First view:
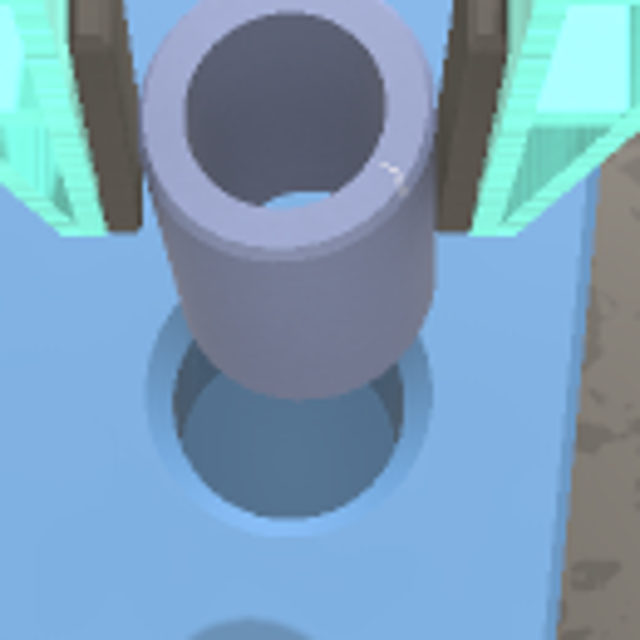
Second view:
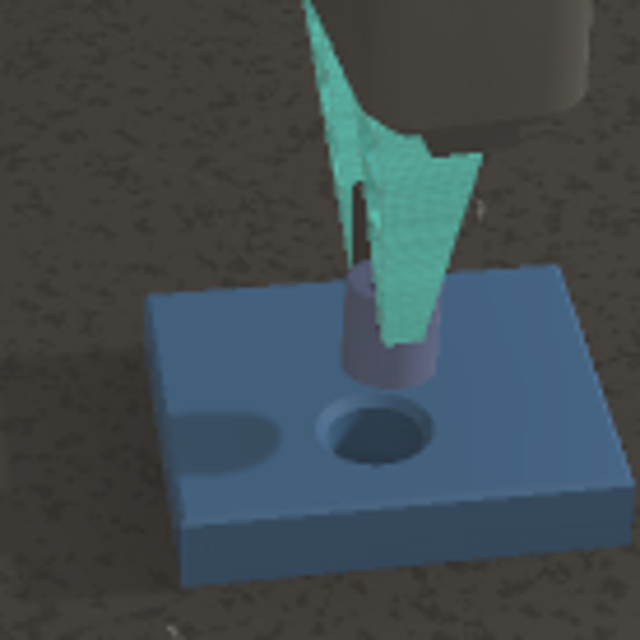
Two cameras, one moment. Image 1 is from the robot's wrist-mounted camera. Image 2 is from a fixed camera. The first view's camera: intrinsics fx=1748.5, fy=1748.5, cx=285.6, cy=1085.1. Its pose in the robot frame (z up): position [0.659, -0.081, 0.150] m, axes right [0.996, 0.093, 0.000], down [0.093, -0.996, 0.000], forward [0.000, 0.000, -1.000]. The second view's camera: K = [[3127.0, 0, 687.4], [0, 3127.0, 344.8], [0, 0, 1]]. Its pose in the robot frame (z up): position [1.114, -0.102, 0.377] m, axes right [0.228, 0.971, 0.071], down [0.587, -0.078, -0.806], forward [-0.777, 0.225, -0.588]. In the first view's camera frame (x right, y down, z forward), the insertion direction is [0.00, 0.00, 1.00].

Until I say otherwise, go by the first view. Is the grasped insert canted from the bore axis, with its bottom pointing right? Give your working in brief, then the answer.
Bottom at x=306, y=274
10 mm back along its center line: x=295, y=190
If it were straight, that would be at x=308, y=200
The difference has a component of 13.5 px left
At about 16.02 px/mm, that's 13.5 / 16.02 = 0.8 mm
Its rear end leans asin(0.8 / 10) = 5° that way, so its bottom points right
Final answer: yes
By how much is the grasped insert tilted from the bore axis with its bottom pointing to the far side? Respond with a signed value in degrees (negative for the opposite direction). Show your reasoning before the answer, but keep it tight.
If it were straight, the grasped insert would be seen about 25° from end-on
It's seen about 29° from end-on
Its rear end leans 29 - 25 = 4° to the far side, so its bottom points to the near side
Final answer: -4
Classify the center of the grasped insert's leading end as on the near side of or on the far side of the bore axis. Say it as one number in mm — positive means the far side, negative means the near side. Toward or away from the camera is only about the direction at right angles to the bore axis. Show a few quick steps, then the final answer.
The first view: bottom at x=306, y=274, bore at x=288, y=394
The second view: bottom at x=388, y=364, bore at x=375, y=428
Let g be the gap along the axis, d the offset away from the first view's camera, and s the offset to the right in the first view
s ≈ 1.2 mm
In the first view it looks 7.6 mm out along the axis: 0.37 g + 0.93 d - 0.01 s = 7.6
In the second view it looks 11.8 mm out along the axis: 0.79 g + 0.14 d - 0.6 s = 11.8
Solving: g = 15.5 mm, d = 2.0 mm
Final answer: 2.0
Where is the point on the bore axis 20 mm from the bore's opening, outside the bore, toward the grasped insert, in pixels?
x=289, y=273
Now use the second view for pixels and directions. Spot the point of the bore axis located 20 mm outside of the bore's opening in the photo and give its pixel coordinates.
x=376, y=342
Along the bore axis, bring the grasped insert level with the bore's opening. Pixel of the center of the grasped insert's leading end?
x=387, y=430
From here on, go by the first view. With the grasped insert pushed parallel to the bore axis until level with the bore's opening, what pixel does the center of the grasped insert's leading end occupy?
x=304, y=368
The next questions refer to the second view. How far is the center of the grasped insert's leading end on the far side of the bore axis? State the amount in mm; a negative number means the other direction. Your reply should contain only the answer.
-0.7
